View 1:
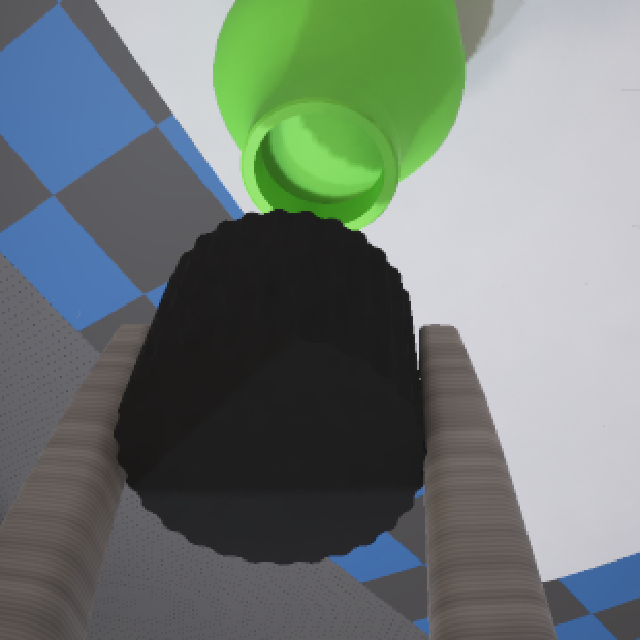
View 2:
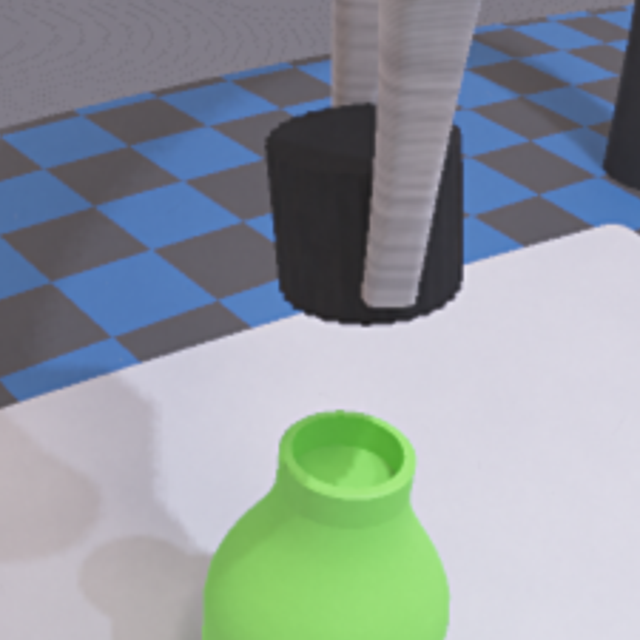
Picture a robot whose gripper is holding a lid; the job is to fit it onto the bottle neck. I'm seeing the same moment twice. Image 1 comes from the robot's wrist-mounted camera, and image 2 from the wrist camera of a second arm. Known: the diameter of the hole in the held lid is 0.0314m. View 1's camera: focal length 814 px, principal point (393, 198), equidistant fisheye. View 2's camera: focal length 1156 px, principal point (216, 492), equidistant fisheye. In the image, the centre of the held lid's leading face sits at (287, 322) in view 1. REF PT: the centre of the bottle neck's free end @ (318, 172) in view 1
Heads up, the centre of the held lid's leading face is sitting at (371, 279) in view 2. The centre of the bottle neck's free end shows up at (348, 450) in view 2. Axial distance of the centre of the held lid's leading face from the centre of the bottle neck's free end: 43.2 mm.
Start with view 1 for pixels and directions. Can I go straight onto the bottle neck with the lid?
Not yet. Tilt the lid's rear end 9° to the far side, pivoting on its leading end. Then push it straight on.
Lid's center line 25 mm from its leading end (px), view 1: (272, 434)
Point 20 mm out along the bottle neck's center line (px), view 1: (307, 232)
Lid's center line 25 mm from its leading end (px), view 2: (364, 160)
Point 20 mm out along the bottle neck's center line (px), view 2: (358, 375)
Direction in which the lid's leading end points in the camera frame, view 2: [0.11, 0.78, 0.62]
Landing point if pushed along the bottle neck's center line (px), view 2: (348, 452)
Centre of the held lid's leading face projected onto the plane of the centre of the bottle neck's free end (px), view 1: (316, 172)

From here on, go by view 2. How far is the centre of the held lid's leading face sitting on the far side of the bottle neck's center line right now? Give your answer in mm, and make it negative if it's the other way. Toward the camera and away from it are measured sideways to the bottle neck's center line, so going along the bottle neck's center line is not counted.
-0.4
